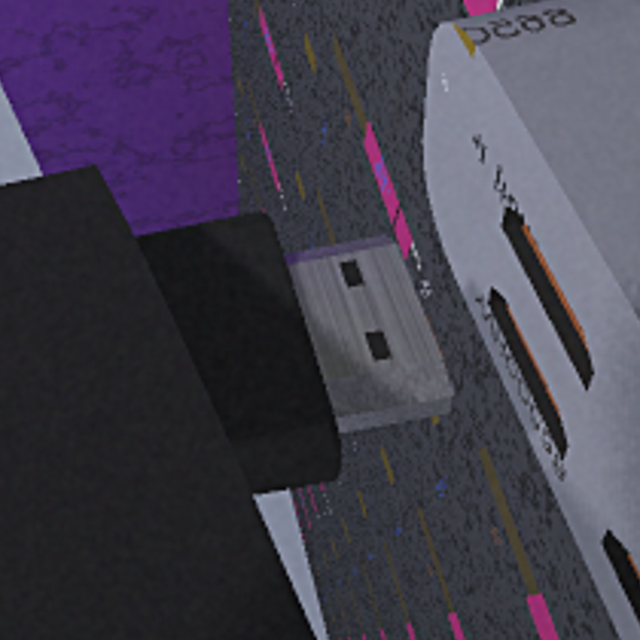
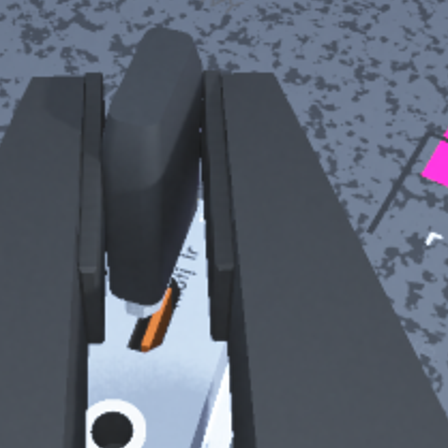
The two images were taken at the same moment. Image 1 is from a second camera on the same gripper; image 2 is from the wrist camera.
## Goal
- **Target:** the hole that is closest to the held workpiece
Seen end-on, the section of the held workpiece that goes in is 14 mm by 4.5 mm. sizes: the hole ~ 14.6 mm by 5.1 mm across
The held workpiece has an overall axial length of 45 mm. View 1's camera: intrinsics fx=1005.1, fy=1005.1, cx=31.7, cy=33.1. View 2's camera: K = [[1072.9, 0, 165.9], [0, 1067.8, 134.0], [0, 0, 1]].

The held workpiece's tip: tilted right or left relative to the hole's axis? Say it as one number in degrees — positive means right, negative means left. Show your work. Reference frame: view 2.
Tip at [155, 280]
30 mm back along its center line: [153, 153]
If it were straight, that would be at [153, 153]
The difference has a component of 0.5 px right
At about 7.71 px/mm, that's 0.5 / 7.71 = 0.1 mm
Its tail end leans asin(0.1 / 30) = 0° that way
Final answer: 0
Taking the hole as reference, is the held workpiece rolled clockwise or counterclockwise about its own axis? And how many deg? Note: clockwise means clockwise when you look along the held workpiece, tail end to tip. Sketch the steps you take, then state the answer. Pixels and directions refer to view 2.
Across its tip, its midline runs from [141, 276] to [169, 284]
Matched to the hole, that would run from [141, 276] to [169, 284]
So it's rolled about 0°
Final answer: 0°
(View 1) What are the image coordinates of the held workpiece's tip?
[419, 312]
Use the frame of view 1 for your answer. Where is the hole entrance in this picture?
[545, 286]
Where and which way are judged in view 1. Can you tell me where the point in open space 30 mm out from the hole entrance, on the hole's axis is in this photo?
[158, 362]
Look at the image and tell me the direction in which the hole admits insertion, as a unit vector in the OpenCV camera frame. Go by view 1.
[0.97, -0.22, -0.09]
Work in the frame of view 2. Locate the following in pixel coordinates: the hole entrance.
[156, 313]
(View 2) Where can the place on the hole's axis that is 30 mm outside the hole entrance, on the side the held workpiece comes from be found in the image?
[154, 197]
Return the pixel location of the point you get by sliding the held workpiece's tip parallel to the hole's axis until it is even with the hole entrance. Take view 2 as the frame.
[156, 313]
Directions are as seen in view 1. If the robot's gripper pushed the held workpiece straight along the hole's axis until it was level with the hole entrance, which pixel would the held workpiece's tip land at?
[545, 288]
